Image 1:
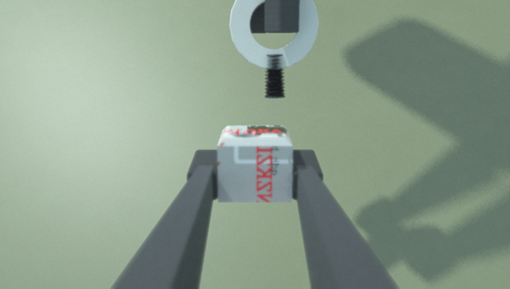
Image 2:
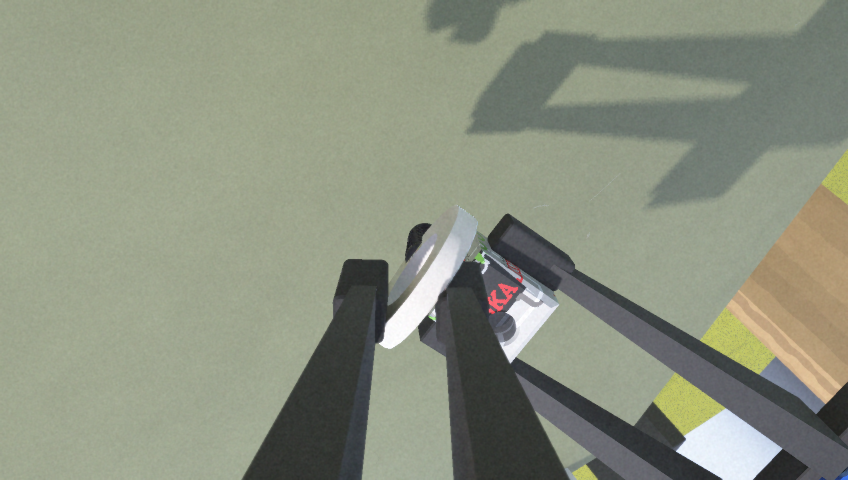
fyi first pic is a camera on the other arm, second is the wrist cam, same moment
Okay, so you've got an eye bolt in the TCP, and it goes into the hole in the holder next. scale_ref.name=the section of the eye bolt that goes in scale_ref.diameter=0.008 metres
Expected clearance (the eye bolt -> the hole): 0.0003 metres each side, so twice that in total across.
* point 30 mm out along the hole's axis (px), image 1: [246, 35]
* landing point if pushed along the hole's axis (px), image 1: [274, 117]
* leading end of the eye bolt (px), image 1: [275, 97]
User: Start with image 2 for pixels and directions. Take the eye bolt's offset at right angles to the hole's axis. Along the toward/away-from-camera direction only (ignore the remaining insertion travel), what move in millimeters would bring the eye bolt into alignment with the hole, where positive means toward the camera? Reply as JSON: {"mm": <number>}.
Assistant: {"mm": -29}
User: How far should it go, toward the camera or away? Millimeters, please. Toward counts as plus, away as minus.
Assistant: -29 mm
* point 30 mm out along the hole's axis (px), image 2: [514, 383]
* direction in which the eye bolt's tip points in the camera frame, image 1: [0.02, 0.98, 0.19]
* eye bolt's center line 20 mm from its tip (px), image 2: [422, 265]
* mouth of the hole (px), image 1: [246, 134]
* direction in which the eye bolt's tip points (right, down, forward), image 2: [0.03, -0.29, 0.96]
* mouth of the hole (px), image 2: [500, 328]
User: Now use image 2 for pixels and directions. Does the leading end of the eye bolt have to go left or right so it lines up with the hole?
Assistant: right
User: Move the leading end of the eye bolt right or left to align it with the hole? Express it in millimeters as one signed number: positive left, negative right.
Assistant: -14
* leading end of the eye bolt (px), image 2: [424, 238]
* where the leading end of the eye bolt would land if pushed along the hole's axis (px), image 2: [424, 229]
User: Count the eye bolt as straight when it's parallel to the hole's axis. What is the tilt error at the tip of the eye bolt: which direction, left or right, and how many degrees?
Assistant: Right, 2°
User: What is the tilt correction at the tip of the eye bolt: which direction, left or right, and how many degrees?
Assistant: Left, 2°
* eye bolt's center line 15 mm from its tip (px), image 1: [274, 56]
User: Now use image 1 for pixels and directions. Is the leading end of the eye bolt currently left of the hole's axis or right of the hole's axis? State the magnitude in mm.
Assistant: right, 10 mm
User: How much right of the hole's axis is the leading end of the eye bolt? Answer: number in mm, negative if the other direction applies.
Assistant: 10
